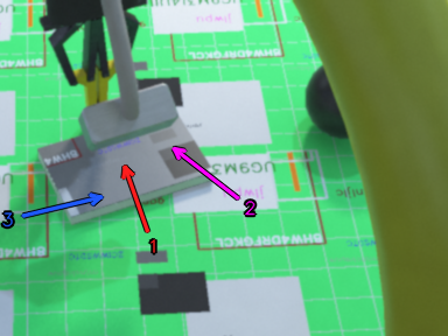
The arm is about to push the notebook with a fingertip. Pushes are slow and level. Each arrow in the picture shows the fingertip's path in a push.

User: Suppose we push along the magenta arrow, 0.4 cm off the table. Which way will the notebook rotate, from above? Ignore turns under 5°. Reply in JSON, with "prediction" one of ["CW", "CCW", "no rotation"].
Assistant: {"prediction": "CCW"}
